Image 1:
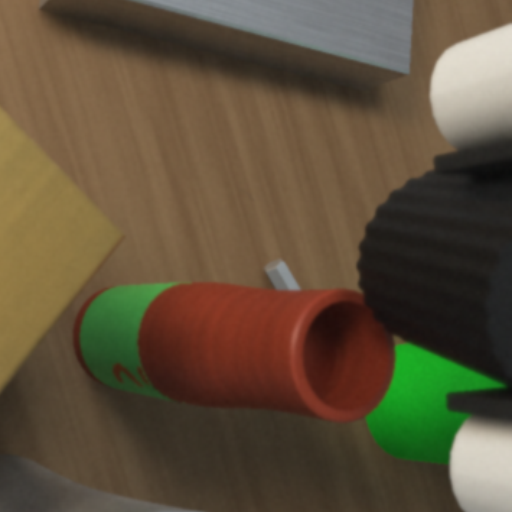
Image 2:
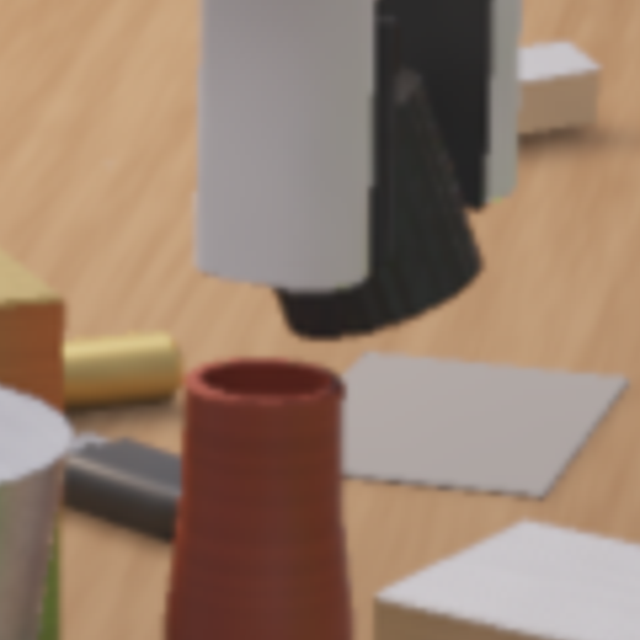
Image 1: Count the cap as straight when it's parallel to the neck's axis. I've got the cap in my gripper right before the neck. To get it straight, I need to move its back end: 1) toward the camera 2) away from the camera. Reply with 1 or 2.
2
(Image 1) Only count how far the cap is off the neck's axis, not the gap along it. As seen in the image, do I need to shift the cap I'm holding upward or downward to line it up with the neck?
downward
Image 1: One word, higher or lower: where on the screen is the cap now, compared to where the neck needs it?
higher
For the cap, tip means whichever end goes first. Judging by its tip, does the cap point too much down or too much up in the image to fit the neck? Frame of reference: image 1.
up
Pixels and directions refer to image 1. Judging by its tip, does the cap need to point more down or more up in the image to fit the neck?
down
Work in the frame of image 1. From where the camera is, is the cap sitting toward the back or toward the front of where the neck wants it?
back
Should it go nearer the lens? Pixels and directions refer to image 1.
Yes
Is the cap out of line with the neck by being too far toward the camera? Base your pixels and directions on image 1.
No
